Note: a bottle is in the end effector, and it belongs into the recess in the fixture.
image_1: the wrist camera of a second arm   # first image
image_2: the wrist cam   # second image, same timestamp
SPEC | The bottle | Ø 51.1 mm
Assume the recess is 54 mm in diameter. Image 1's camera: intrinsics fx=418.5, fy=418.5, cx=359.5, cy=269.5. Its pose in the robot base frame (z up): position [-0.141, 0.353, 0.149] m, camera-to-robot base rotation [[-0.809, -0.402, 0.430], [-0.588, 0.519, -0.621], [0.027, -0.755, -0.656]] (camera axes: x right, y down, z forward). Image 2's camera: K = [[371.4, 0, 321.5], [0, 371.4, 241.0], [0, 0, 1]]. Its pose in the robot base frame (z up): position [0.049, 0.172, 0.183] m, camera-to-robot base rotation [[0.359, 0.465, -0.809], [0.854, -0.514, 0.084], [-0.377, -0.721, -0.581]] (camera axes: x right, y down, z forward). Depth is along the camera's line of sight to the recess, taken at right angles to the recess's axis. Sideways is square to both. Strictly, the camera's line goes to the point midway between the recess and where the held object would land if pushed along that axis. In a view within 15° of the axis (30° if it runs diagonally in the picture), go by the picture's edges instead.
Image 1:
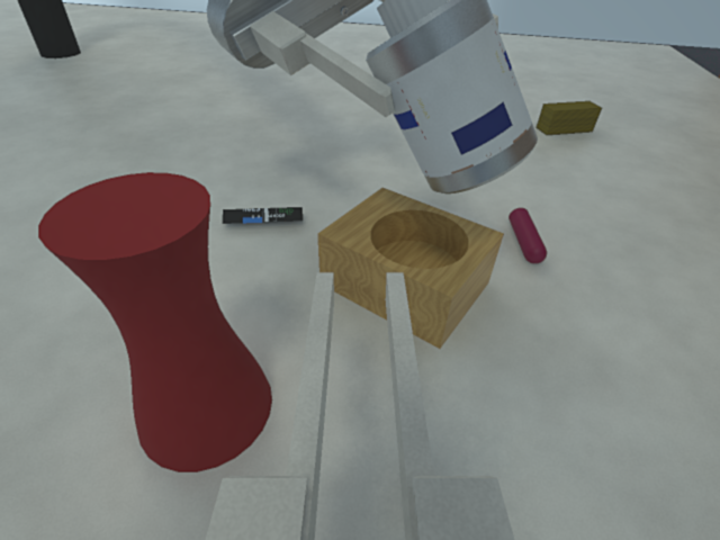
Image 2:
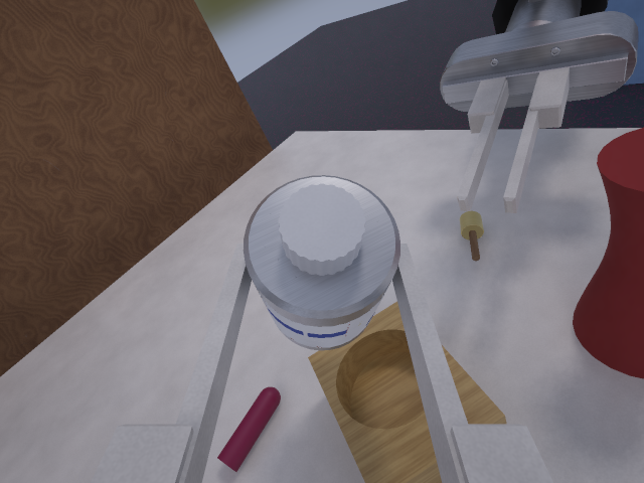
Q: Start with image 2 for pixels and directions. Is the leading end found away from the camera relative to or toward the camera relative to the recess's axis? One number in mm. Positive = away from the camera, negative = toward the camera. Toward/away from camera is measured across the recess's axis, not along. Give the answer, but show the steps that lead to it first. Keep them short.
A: Image 2: leading end at (321, 296), recess at (385, 374)
Image 1: leading end at (482, 165), recess at (419, 236)
Let g be the gap along the axis, d the offset away from image 2's camera, and s the offset to the right in image 2
s ≈ -8.4 mm
In image 2 it looks 44.3 mm out along the axis: 0.54 g + 0.84 d + 0.03 s = 44.3
In image 1 it looks 36.7 mm out along the axis: 0.81 g - 0.27 d - 0.52 s = 36.7
Solving: g = 47.4 mm, d = 22.5 mm
=> 22.5
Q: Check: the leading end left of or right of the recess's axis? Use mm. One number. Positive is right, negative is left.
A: -8.4
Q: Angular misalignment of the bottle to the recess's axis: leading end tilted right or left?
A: Left
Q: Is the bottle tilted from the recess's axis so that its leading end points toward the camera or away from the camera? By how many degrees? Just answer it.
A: Away, 33°
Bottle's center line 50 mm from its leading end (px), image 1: (436, 60)
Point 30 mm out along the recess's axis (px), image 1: (426, 188)
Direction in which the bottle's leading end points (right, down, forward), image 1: [0.50, 0.77, 0.40]
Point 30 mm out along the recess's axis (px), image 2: (367, 340)
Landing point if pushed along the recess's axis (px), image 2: (353, 350)
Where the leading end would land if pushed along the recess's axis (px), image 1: (463, 245)
